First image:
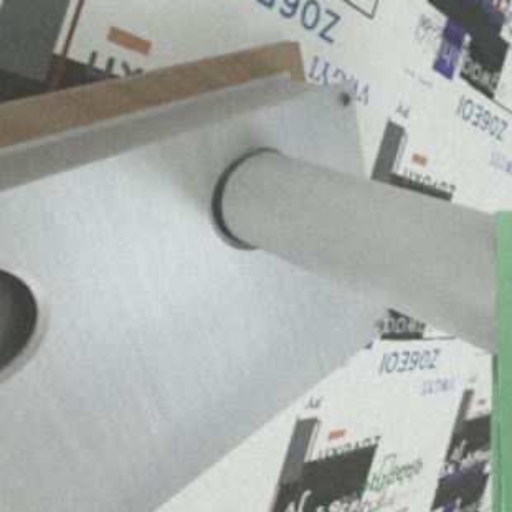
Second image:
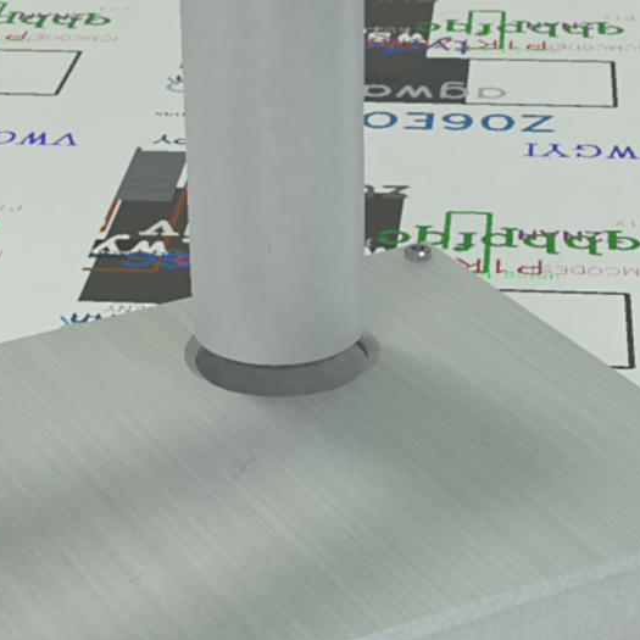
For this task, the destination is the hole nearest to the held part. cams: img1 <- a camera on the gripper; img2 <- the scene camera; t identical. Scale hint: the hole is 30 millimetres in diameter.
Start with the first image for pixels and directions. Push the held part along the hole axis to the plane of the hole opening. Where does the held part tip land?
(258, 195)
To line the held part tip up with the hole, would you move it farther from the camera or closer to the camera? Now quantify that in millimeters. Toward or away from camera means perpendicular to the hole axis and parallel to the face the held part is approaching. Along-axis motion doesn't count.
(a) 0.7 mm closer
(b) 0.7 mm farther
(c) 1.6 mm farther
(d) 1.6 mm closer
b
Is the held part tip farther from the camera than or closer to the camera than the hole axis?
Closer
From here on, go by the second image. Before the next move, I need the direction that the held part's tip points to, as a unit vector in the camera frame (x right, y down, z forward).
[0.02, 0.89, 0.46]
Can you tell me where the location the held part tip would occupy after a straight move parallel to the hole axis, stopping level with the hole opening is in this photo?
(279, 347)
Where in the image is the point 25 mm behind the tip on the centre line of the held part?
(276, 203)
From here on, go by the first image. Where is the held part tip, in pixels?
(262, 197)
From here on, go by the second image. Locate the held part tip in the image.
(279, 335)
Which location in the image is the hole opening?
(281, 350)
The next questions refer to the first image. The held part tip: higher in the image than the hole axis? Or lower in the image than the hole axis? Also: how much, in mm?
1.1 mm higher
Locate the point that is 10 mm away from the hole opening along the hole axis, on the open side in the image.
(277, 206)
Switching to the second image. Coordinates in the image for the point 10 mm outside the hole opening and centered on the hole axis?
(280, 298)
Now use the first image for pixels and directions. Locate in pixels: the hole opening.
(258, 199)
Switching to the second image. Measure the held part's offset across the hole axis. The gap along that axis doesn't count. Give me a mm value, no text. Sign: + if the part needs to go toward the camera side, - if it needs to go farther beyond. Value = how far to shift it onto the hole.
1.2
